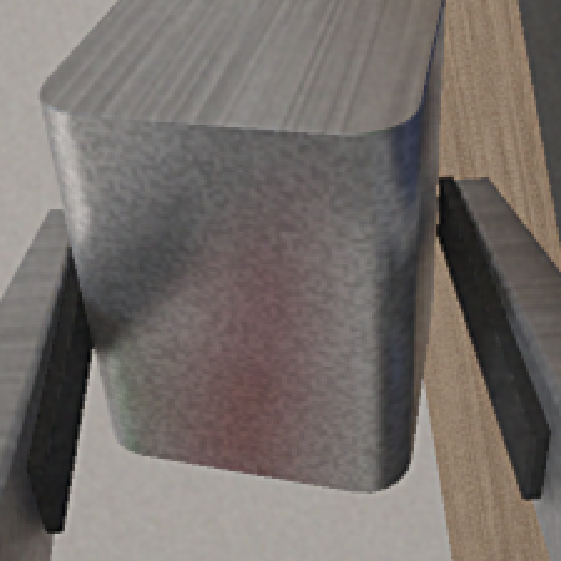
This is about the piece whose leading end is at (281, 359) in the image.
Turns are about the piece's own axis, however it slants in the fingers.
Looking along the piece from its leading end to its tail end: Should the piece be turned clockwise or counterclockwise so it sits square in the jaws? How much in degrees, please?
clockwise, 16°

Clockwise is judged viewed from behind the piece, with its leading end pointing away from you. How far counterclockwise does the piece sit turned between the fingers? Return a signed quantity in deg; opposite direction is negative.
-16

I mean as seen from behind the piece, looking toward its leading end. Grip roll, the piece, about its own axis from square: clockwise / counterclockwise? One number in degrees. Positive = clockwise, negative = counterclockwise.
+16

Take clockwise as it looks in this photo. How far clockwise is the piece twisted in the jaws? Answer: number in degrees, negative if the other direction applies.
+16
